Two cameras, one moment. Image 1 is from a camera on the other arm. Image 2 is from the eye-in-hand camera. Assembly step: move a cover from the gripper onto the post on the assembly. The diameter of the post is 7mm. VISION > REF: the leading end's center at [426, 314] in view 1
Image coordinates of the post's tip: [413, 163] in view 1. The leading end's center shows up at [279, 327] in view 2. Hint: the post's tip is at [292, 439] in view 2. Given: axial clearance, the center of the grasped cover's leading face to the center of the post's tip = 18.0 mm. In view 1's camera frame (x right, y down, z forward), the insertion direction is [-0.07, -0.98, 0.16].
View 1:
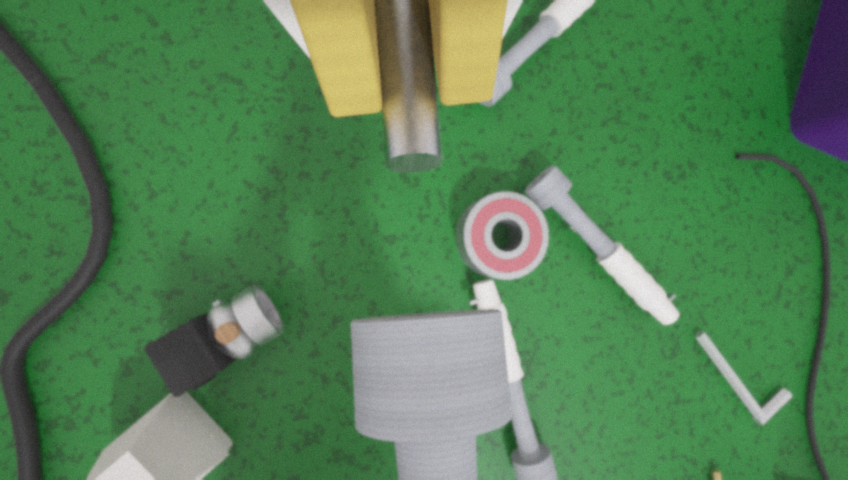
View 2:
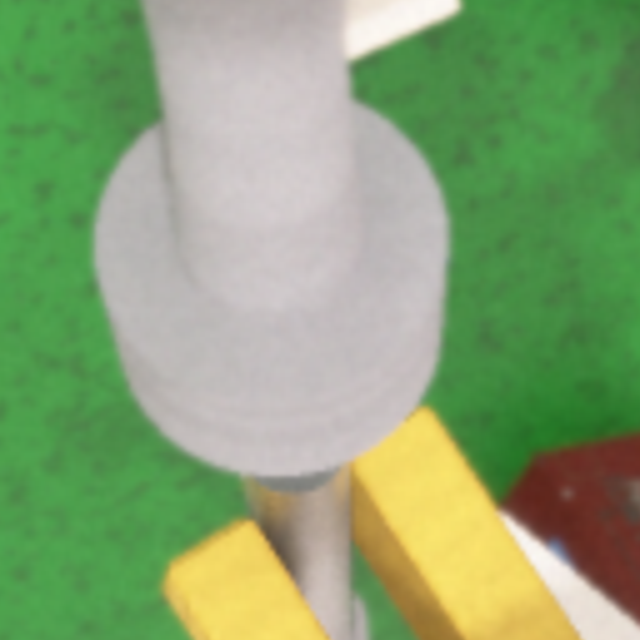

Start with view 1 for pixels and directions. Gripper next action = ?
It's lined up and straight, so guide it straight on.
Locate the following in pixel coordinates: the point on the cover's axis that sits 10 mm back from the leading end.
[432, 405]
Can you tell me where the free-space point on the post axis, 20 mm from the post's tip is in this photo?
[426, 331]
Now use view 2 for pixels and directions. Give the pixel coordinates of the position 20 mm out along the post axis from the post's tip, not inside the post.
[280, 311]
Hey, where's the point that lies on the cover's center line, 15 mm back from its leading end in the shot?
[266, 201]
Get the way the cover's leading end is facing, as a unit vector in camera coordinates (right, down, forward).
[0.05, 0.41, 0.91]
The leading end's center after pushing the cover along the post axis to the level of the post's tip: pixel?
[290, 441]
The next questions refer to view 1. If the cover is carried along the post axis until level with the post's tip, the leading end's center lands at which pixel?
[415, 163]
